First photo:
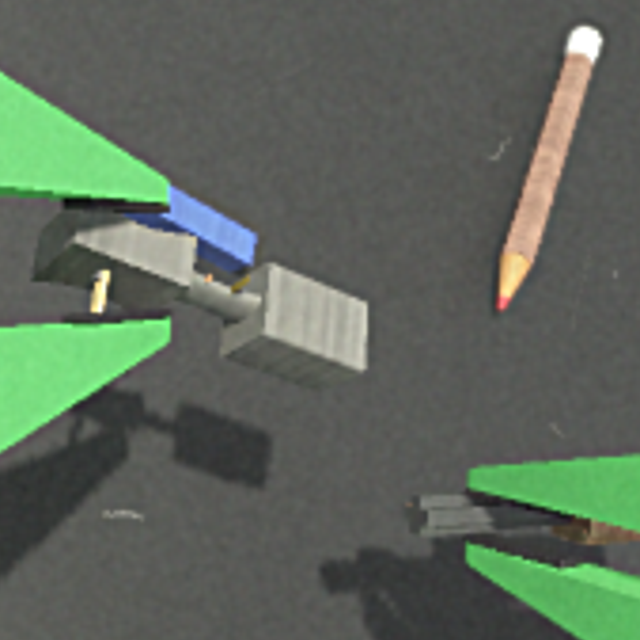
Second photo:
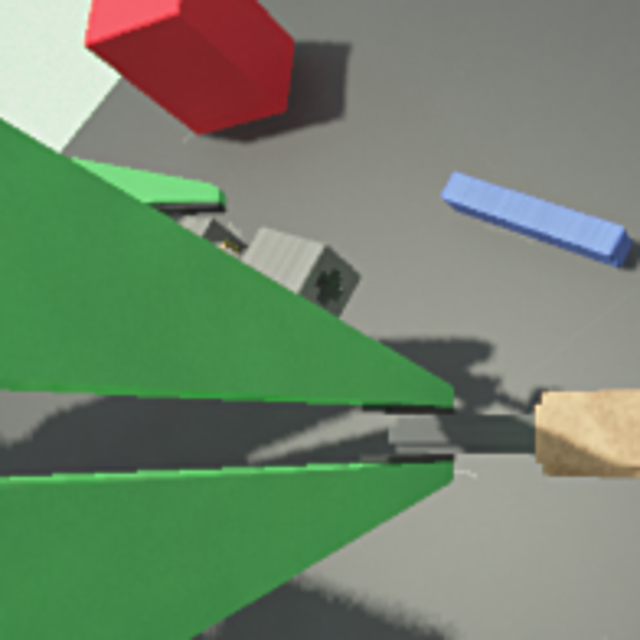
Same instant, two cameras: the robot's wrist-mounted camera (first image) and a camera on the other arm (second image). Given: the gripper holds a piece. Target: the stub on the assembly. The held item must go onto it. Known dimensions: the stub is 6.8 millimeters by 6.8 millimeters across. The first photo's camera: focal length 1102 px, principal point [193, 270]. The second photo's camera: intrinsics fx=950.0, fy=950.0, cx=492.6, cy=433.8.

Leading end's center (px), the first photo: [343, 348]
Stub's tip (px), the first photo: [415, 514]
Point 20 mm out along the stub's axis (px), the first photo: [316, 521]
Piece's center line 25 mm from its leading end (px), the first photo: [216, 298]
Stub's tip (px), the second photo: [401, 434]
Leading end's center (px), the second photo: [329, 287]
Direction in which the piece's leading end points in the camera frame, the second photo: [0.76, 0.30, -0.58]
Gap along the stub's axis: 17.3 mm
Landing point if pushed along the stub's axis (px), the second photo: [393, 278]
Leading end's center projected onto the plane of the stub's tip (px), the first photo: [427, 349]
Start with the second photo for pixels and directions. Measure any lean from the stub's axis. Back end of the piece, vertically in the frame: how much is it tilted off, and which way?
17°, up
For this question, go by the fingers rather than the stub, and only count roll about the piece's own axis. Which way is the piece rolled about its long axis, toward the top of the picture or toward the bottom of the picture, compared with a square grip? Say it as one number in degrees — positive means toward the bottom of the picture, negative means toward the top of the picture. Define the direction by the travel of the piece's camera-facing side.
-23
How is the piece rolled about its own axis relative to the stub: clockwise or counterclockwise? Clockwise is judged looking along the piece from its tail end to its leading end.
Counterclockwise
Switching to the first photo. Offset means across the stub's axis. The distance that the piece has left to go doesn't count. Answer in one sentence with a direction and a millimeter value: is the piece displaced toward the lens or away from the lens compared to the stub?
It is displaced 6.4 mm toward the lens.
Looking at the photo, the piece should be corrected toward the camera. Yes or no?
No
